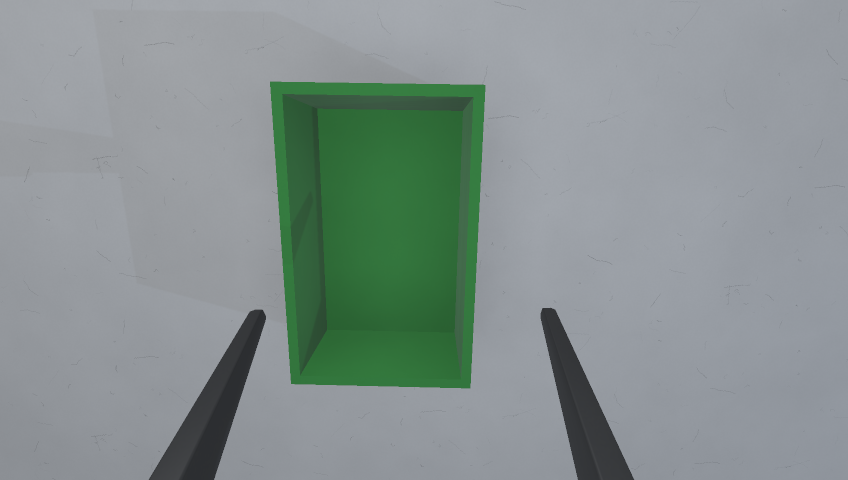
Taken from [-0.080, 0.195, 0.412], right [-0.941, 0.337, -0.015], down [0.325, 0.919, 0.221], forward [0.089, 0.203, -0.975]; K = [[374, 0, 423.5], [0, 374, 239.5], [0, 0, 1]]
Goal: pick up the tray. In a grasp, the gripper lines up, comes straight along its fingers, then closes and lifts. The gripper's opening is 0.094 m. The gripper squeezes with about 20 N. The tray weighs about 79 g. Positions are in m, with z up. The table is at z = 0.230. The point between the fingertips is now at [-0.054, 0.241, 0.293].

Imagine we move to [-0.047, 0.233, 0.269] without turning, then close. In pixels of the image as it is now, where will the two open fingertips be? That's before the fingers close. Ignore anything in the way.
[268, 276] and [502, 274]

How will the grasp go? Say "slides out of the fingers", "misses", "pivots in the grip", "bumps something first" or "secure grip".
secure grip

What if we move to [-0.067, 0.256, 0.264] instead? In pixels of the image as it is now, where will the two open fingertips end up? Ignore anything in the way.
[337, 305] and [560, 303]

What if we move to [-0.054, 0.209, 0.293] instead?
[222, 225] and [513, 222]
